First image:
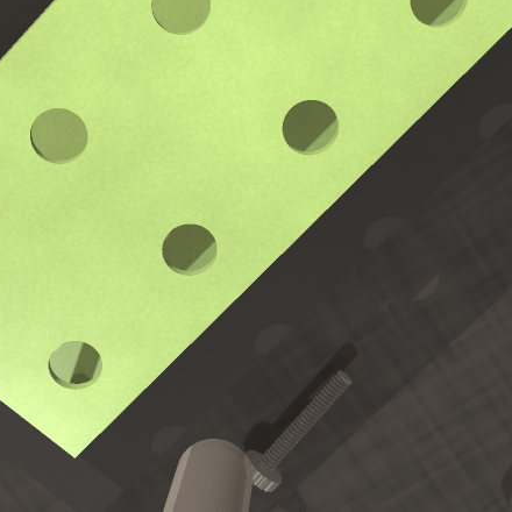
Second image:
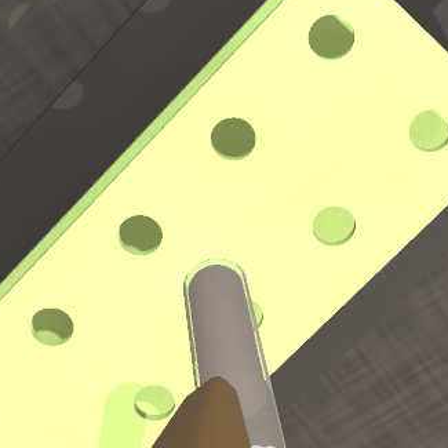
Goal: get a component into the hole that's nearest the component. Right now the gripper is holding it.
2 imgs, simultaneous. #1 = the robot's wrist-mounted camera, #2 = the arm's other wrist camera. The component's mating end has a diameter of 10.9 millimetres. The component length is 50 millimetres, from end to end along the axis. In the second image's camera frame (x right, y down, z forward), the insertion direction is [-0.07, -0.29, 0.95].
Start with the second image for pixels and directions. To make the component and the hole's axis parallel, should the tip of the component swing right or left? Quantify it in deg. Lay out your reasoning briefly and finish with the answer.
Tip at (214, 282)
20 mm back along its center line: (228, 361)
If it were straight, that would be at (210, 345)
The difference has a component of 19.3 px right
At about 6.71 px/mm, that's 19.3 / 6.71 = 2.9 mm
Its tail end leans asin(2.9 / 20) = 8° that way, so its tip points left
Answer: right, 8 deg
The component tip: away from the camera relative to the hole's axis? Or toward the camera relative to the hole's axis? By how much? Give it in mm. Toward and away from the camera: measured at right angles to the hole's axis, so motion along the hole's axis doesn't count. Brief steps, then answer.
The second image: tip at (214, 282), hole at (233, 139)
The first image: tip at (215, 472), hole at (189, 249)
Let g be the gap along the axis, d the offset away from the second image's camera, and s the offset to the right in the second image
s ≈ -2.2 mm
In the second image it looks 24.5 mm out along the axis: 0.32 g + 0.95 d + 0.01 s = 24.5
In the first image it looks 31.9 mm out along the axis: 0.35 g - 0.93 d - 0.11 s = 31.9
Solving: g = 83.9 mm, d = -2.5 mm
Answer: toward, 2.5 mm
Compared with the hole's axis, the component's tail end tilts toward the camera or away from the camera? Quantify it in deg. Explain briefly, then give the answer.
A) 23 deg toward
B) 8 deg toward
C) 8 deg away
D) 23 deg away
If it were straight, the component would be seen about 28° from end-on
It's seen about 36° from end-on
Its tail end leans 36 - 28 = 8° away from the camera, so its tip points toward the camera
Answer: C
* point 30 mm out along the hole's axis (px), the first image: (192, 305)
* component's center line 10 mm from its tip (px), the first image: (208, 502)
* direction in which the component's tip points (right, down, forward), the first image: [0.08, -0.16, 0.98]
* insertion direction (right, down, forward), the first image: [-0.06, -0.30, 0.95]
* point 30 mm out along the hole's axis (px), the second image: (231, 180)
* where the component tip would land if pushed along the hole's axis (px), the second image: (225, 130)
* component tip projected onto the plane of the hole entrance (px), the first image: (199, 260)
